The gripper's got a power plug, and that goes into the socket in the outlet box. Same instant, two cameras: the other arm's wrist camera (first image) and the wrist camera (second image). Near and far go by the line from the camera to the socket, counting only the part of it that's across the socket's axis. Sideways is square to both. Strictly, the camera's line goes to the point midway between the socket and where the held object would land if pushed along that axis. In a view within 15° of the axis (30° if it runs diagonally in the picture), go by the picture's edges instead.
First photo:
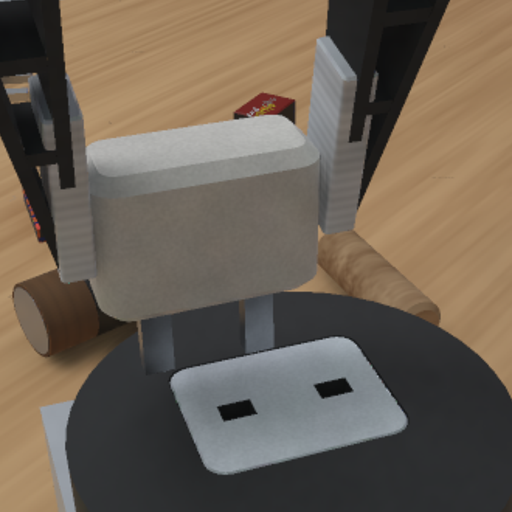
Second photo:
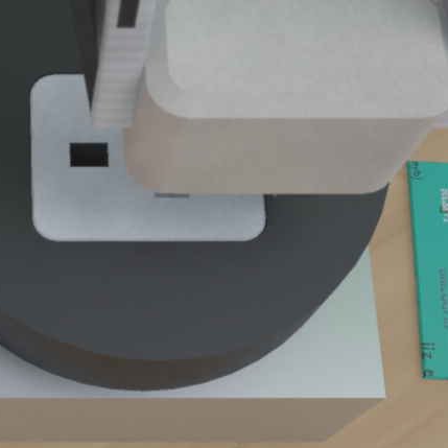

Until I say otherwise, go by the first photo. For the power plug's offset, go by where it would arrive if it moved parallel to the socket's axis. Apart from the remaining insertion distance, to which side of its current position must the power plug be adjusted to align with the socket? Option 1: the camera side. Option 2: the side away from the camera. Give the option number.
1
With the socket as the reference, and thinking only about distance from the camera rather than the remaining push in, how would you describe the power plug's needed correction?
Closer to the camera
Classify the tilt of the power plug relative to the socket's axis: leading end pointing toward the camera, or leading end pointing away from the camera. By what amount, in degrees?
0°
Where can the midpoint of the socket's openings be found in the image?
[285, 398]
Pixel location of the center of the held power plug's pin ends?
[208, 357]
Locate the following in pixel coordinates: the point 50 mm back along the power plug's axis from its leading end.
[197, 144]
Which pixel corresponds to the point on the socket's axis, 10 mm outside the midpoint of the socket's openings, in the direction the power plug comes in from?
[286, 362]
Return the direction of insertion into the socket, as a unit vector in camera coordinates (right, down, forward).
[0.01, 0.81, 0.58]
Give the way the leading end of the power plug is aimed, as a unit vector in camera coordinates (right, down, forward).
[0.01, 0.81, 0.58]
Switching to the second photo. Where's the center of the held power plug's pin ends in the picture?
[230, 189]
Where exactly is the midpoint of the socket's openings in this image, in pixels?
[146, 154]
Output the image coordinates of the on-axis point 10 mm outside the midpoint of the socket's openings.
[153, 130]
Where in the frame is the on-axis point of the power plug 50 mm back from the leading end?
[304, 42]
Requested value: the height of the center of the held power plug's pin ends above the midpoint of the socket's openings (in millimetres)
7.2 mm
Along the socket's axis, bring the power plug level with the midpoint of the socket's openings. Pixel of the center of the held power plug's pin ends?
[222, 205]
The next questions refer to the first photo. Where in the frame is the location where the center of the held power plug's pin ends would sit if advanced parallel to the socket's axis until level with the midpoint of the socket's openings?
[209, 383]
